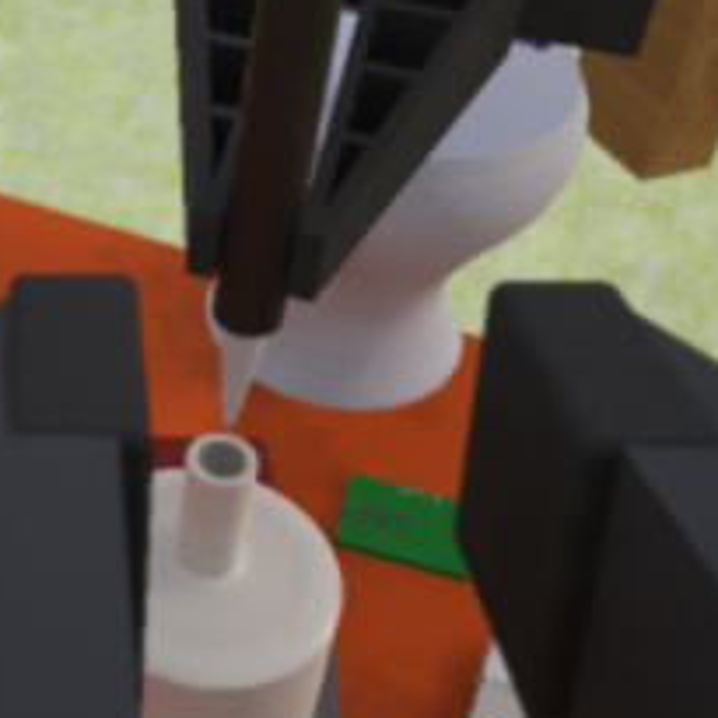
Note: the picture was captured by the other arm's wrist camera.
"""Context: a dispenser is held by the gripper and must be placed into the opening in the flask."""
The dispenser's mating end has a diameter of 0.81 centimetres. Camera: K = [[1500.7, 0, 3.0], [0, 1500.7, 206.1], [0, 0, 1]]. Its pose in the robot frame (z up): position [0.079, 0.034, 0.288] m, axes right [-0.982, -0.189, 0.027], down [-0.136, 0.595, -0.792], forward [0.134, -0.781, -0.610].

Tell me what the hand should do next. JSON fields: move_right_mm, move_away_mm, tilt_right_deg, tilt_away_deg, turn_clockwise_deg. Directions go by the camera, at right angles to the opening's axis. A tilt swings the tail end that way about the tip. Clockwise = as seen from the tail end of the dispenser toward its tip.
{"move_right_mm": 0.0, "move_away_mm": 0.1, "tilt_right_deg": 0, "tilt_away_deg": 0, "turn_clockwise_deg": 0}

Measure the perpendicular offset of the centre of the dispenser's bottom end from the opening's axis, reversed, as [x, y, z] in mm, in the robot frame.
[0.0, -0.1, 0.0]

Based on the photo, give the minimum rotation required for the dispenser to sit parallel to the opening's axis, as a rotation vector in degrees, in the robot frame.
[0, 0, 0]

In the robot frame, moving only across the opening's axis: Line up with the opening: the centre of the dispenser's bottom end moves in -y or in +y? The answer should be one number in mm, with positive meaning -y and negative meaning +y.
0.1
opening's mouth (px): [222, 459]
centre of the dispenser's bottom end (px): [228, 422]
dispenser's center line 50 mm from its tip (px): [270, 177]
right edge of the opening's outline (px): [247, 464]
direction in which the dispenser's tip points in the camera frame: [-0.03, 0.79, 0.61]
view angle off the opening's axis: 43.8°
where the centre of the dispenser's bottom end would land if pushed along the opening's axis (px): [222, 459]
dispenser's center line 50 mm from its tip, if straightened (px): [270, 177]
